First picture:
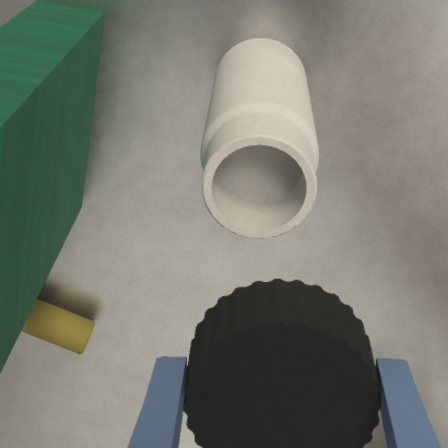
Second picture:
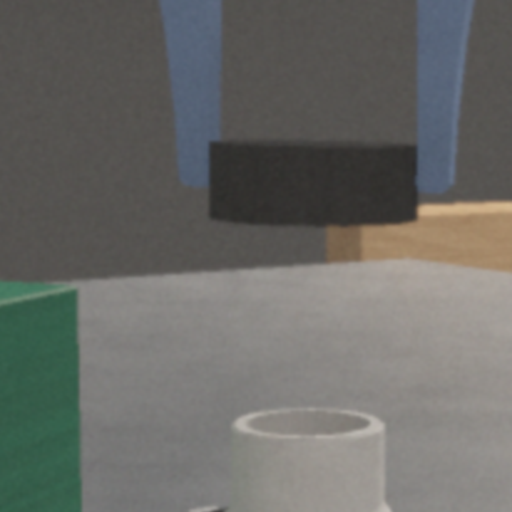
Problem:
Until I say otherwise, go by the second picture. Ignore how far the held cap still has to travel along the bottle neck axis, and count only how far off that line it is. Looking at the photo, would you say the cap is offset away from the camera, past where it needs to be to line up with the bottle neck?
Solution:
No
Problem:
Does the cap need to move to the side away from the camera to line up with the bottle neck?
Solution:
Yes
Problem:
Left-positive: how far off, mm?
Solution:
-0.9 mm
